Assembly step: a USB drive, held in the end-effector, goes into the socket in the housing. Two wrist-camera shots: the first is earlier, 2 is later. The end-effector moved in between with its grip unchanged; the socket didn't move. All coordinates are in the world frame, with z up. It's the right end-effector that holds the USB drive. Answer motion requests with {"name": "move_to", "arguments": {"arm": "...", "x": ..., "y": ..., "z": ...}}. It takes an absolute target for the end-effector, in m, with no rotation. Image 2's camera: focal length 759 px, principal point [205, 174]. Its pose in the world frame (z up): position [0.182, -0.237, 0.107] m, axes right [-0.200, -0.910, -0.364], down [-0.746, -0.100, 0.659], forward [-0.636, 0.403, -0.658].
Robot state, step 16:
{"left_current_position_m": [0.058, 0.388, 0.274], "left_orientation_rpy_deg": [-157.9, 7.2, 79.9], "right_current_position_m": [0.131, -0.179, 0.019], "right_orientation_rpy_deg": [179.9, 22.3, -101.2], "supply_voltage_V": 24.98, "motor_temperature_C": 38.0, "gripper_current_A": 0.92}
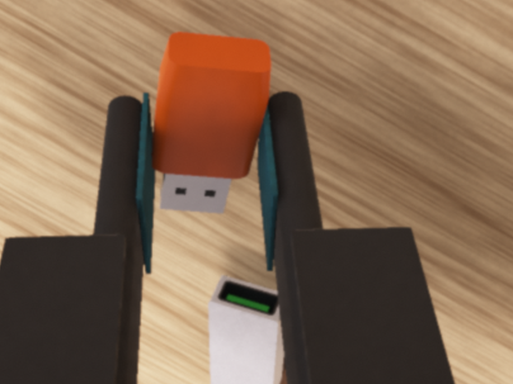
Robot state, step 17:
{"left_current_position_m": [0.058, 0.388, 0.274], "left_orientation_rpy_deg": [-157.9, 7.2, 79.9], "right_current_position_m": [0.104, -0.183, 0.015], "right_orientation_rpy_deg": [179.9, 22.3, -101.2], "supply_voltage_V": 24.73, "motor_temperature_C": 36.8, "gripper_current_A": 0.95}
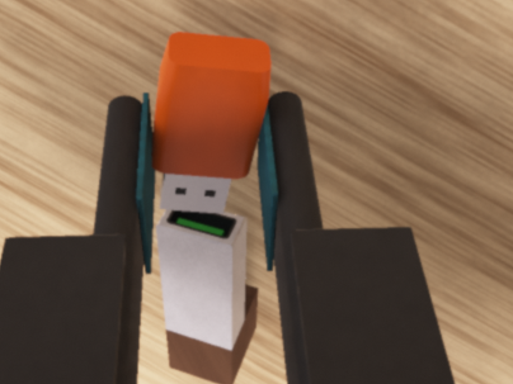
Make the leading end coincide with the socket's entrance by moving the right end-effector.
{"name": "move_to", "arguments": {"arm": "right", "x": 0.095, "y": -0.181, "z": 0.011}}

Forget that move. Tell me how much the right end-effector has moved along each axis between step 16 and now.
[-0.027, -0.004, -0.004]

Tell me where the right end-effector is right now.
[0.104, -0.183, 0.015]
